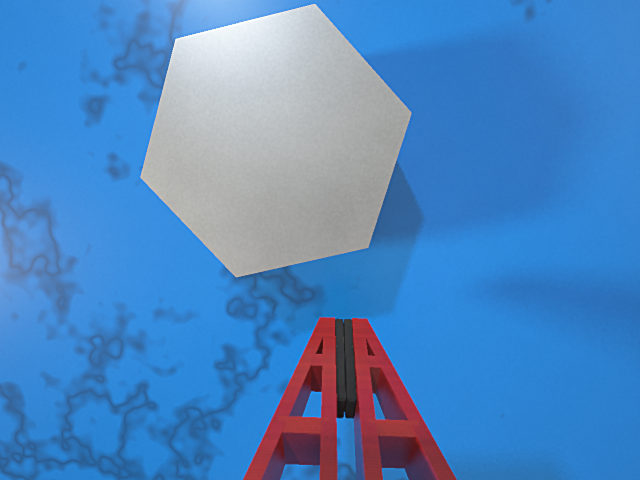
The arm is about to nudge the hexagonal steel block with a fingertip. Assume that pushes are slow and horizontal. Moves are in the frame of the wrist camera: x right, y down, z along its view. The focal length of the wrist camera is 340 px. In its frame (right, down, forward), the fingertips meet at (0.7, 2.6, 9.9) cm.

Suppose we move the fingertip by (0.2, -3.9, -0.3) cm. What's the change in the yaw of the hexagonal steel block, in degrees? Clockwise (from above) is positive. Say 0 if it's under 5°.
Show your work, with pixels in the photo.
The push goes from (342, 328) to (352, 193).
In the photo, it goes mostly up.
The center of mass is at (282, 156). Projected to the push's height, it's at (277, 149).
The push's line passes right of the center of mass.
Pushing up, right of the center of mass, turns it counterclockwise.
Answer: -17

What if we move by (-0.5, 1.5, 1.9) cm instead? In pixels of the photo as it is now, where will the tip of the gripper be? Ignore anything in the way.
(323, 357)

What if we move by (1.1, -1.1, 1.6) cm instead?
(370, 284)
